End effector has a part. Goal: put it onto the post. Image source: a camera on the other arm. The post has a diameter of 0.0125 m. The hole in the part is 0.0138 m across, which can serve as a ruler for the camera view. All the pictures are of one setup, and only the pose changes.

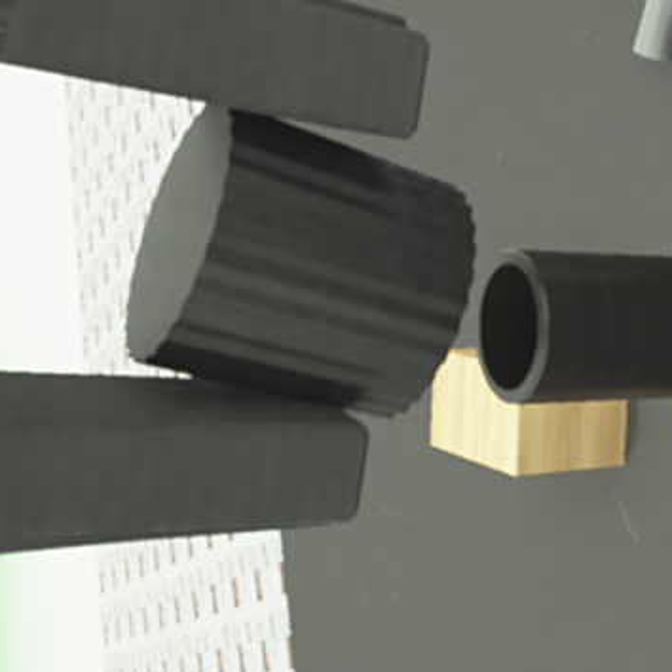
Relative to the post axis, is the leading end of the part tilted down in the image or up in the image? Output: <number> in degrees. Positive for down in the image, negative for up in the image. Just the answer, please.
+14.9
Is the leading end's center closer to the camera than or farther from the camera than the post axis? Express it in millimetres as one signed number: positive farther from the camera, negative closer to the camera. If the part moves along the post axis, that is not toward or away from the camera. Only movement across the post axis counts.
+2
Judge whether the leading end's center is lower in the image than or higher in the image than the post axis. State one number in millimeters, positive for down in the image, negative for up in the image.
-2
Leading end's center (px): (412, 299)
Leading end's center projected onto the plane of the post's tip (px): (496, 301)

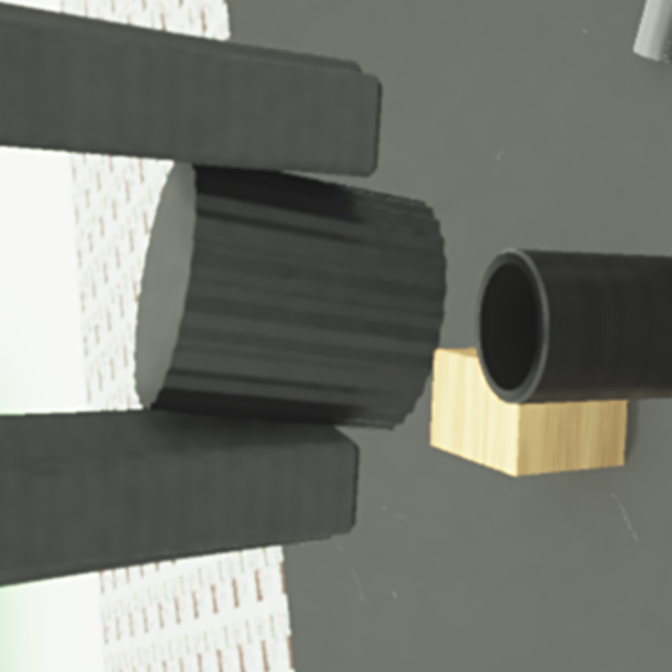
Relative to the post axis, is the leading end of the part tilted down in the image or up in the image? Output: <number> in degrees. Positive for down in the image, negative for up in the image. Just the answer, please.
+7.7
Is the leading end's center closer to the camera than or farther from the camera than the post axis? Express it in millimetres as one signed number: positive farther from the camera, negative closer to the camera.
+7
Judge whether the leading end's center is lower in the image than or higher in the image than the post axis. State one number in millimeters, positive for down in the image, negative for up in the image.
-1
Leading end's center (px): (398, 314)
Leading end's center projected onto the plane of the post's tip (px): (471, 315)

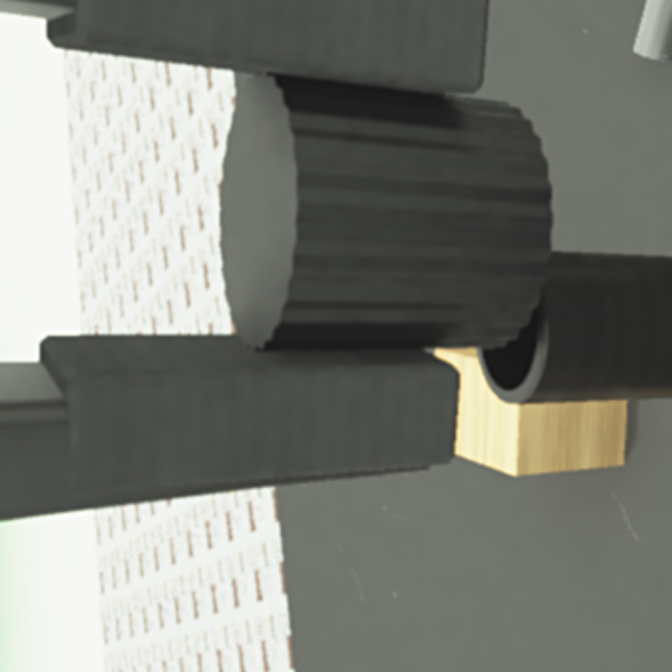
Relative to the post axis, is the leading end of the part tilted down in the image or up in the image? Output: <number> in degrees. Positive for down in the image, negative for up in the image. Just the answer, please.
0.0
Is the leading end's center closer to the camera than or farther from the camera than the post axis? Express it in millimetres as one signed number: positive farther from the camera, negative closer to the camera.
-2
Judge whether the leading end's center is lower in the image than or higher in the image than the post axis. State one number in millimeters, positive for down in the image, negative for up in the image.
-8
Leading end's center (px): (493, 225)
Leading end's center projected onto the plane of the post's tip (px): (519, 227)
